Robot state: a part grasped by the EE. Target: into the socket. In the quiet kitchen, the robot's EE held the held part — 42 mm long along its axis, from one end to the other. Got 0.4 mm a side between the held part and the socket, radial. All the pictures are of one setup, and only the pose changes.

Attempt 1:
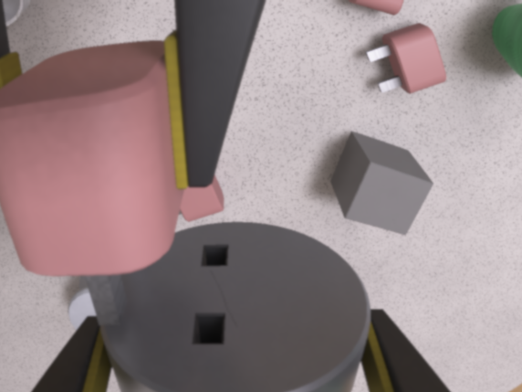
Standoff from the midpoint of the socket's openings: 1.7 mm

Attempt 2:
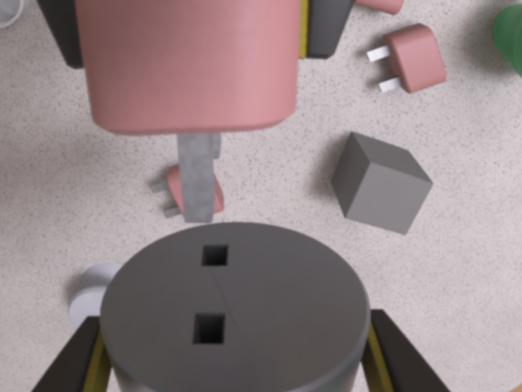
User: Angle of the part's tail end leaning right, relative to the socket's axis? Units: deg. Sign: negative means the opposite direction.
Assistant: 0.0
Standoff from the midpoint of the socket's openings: 23.5 mm

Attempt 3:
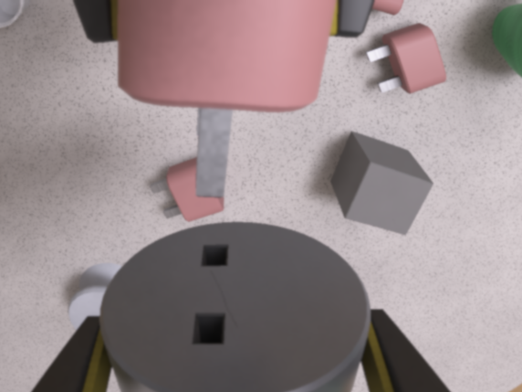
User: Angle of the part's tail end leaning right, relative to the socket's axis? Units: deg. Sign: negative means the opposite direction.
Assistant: 6.4
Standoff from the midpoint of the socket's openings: 26.3 mm

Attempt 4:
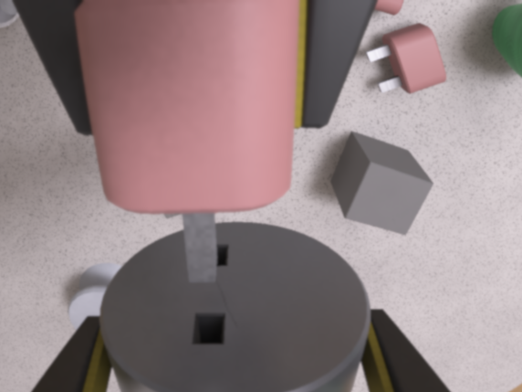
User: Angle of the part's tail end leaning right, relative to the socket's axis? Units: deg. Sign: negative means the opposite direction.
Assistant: 0.0
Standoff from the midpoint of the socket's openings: 12.8 mm

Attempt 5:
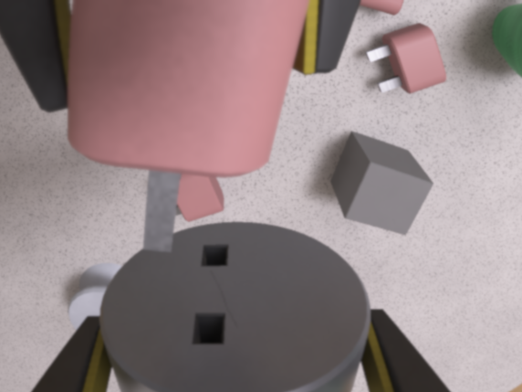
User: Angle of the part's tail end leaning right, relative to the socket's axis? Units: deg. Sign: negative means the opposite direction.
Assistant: 11.0
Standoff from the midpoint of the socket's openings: 20.4 mm

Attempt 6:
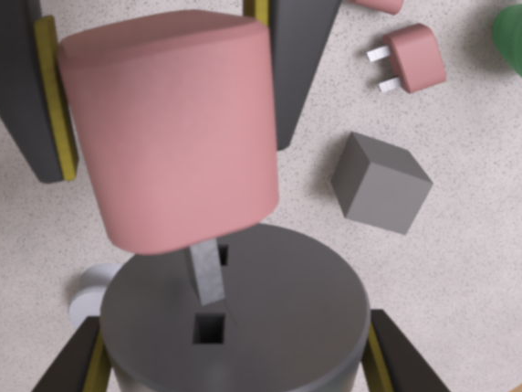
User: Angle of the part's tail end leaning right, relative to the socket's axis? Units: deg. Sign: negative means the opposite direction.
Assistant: -4.7
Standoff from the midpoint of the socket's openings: 7.2 mm

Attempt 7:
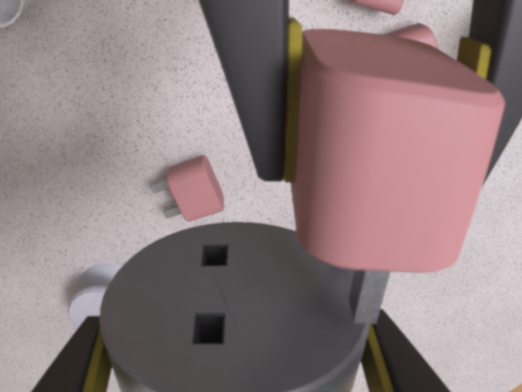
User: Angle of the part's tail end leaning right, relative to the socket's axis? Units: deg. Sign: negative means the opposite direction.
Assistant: 0.6
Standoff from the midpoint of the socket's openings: 3.7 mm

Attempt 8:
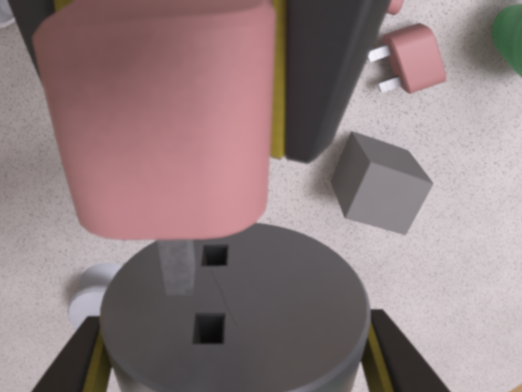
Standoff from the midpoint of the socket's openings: 13.0 mm
